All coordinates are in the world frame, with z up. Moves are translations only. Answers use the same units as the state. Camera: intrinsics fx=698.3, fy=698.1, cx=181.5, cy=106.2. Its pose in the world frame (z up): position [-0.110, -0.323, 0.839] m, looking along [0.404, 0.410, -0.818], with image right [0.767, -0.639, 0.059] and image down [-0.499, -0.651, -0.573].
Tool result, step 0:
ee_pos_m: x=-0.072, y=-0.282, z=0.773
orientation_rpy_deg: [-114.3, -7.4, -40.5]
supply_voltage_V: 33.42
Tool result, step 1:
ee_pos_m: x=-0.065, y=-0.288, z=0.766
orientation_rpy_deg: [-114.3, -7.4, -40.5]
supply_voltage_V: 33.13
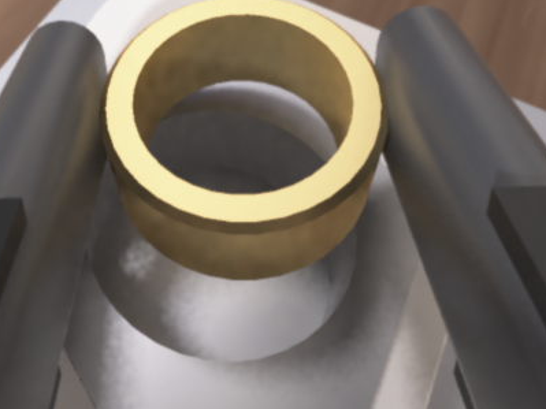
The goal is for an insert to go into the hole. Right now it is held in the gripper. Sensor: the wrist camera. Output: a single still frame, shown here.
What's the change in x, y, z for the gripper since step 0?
x=0.007, y=-0.006, z=-0.007
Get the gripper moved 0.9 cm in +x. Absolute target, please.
x=-0.056, y=-0.288, z=0.766
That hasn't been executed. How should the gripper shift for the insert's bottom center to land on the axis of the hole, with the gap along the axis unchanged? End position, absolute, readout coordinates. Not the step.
x=-0.072, y=-0.292, z=0.766
